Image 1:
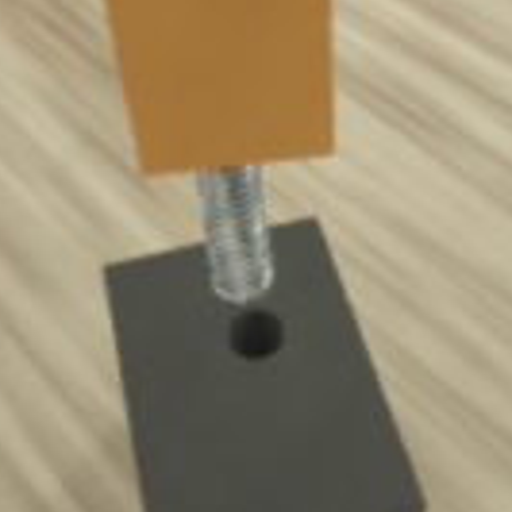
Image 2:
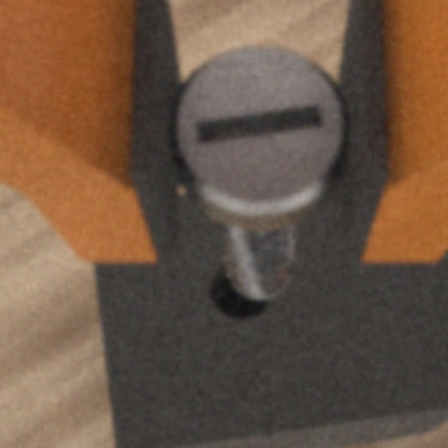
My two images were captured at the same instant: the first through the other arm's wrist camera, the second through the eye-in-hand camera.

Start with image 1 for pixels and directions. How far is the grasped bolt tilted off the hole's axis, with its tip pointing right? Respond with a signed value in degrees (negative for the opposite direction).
0.1
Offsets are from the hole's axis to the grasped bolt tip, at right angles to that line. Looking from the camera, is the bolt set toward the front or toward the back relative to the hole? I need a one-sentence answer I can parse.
It is set toward the front.
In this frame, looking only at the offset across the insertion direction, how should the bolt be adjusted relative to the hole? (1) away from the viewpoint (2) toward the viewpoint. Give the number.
1
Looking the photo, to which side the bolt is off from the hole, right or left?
Left
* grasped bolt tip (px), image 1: (243, 281)
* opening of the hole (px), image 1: (256, 334)
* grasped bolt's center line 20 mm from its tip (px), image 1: (231, 191)
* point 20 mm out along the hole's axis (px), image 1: (247, 263)
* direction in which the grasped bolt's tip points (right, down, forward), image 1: [0.05, 0.76, 0.64]
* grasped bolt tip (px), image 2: (259, 269)
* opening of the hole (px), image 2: (241, 288)
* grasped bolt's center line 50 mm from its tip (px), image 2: (259, 161)
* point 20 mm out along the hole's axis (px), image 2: (250, 258)
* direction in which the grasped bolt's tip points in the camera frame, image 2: [0.00, 0.29, 0.96]
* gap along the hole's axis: 17.7 mm
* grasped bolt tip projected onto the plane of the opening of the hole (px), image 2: (250, 294)
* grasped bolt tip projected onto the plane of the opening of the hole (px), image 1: (251, 342)
